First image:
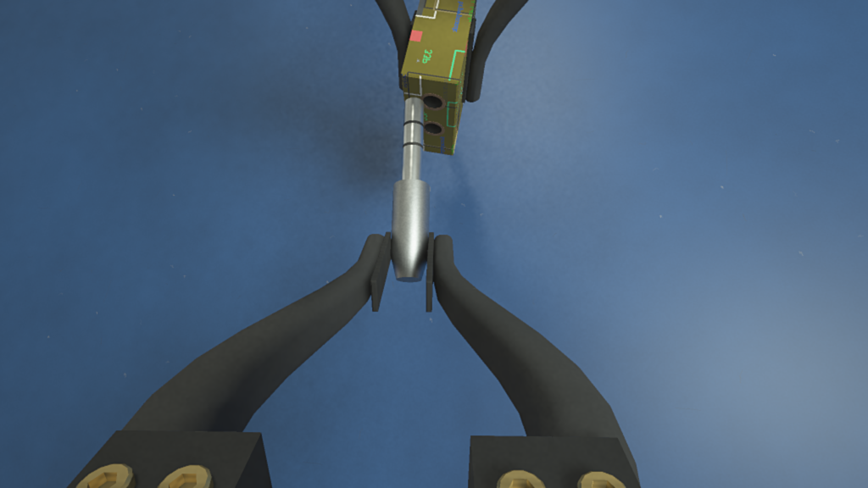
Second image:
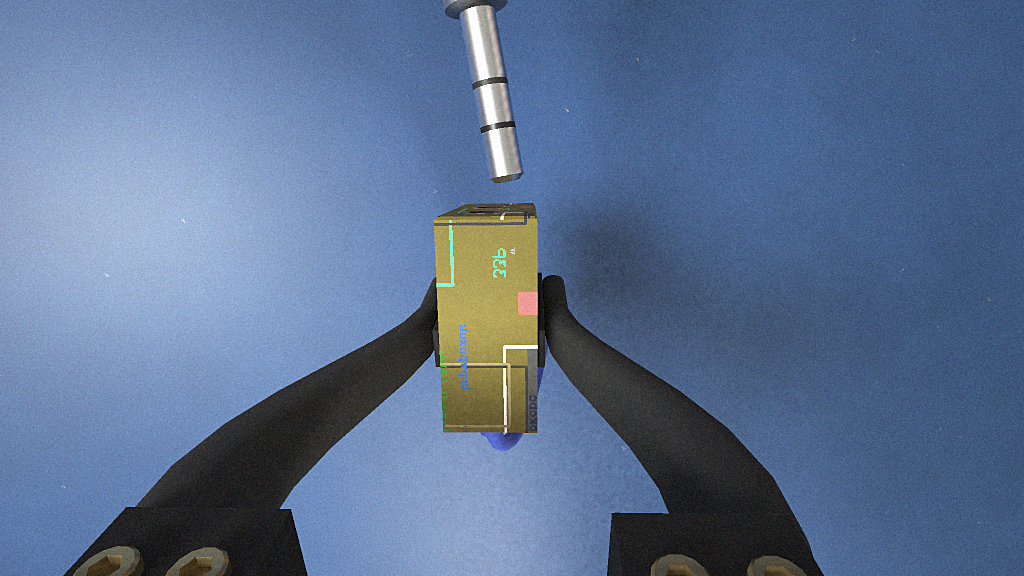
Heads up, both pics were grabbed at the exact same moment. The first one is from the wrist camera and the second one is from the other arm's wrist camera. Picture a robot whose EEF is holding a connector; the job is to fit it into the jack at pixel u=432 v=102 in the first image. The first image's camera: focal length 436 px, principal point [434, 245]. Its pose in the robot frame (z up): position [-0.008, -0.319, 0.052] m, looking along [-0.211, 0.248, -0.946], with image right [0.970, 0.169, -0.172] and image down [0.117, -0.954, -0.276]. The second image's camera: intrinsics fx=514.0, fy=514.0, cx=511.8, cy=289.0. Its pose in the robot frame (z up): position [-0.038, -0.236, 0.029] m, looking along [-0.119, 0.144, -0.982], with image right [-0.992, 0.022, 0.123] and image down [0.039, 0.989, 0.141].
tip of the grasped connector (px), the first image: [414, 101]
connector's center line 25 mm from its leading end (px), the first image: [412, 171]
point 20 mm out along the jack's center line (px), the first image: [421, 152]
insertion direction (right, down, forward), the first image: [0.18, -0.93, 0.32]
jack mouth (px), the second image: [485, 212]
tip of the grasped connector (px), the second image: [507, 181]
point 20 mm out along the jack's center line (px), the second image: [483, 106]
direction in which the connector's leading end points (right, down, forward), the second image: [0.18, 0.97, 0.17]
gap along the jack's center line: 6.1 mm
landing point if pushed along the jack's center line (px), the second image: [508, 214]
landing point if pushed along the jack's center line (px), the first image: [417, 85]
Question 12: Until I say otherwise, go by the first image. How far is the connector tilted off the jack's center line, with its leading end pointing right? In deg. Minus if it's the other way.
-10
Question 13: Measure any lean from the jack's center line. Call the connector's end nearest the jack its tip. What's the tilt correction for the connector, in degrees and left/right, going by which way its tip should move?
10° right
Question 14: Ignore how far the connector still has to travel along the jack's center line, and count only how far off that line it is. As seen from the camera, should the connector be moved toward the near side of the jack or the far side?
far
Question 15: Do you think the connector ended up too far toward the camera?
Yes
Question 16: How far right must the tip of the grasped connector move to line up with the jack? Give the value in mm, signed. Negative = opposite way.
6.0
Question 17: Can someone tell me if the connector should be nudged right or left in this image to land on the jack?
It should be nudged right.
